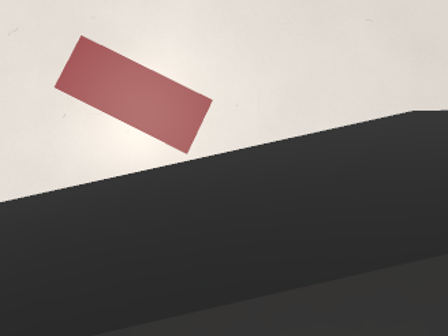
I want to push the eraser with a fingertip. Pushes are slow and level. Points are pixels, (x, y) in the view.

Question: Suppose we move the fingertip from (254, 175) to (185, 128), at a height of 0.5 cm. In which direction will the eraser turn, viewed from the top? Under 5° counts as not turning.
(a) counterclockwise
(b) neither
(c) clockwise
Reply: b
